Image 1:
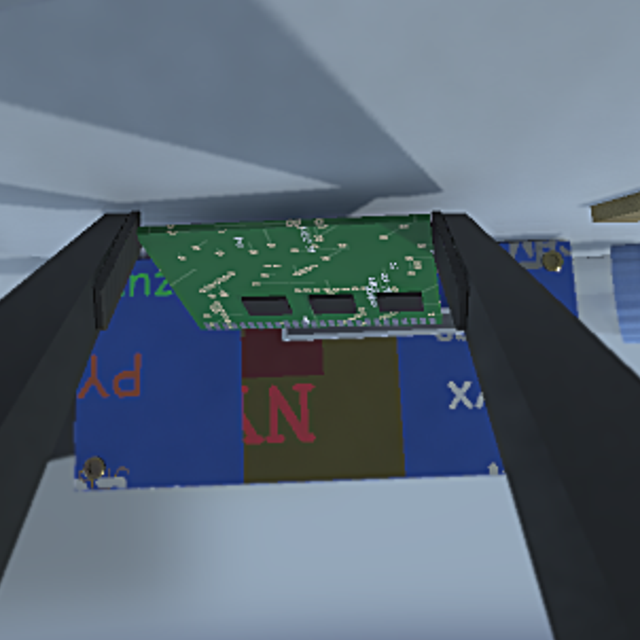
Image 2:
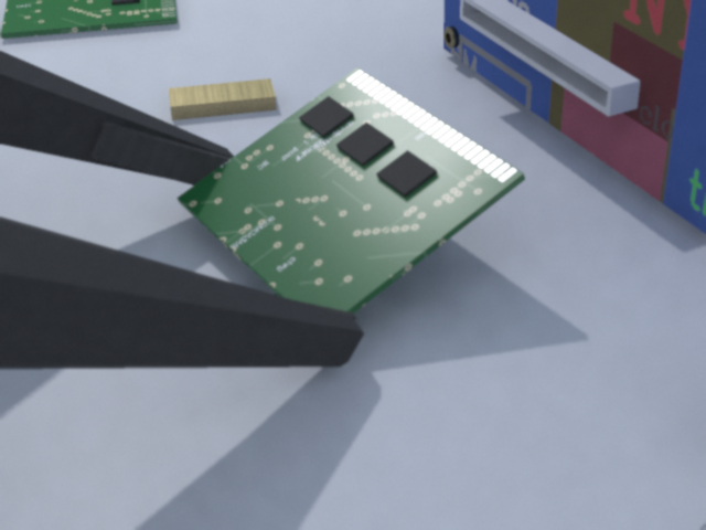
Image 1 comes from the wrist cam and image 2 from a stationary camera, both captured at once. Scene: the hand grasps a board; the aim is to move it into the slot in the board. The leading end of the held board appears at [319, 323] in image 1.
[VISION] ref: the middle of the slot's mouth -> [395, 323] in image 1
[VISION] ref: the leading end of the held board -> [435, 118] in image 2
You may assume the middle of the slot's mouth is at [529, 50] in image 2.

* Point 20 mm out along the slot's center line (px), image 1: [399, 320]
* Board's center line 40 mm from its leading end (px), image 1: [286, 243]
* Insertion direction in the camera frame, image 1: [0.04, 0.26, 0.97]
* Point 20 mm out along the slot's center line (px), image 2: [450, 69]
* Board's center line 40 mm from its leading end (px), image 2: [277, 237]
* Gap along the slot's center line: 3.46 cm
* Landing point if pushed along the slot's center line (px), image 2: [579, 81]
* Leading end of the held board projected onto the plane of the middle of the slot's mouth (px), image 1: [323, 327]
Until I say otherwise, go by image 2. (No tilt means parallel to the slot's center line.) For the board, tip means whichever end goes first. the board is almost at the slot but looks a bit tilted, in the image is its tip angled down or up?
its tip is angled up.
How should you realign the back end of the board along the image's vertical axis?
Tilt it up
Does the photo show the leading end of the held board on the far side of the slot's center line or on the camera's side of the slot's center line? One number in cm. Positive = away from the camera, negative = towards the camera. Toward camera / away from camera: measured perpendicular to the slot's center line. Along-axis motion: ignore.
-1.64
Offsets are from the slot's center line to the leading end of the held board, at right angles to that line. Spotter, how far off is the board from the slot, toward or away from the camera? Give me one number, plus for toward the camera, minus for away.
+16.4 mm
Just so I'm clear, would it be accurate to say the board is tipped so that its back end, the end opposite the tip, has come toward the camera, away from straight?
No
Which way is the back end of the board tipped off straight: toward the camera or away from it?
The back end is tipped away from the camera.
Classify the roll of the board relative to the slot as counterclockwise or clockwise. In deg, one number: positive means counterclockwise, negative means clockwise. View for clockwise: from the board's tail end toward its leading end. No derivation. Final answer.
-2.5
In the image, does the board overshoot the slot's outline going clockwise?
Yes.
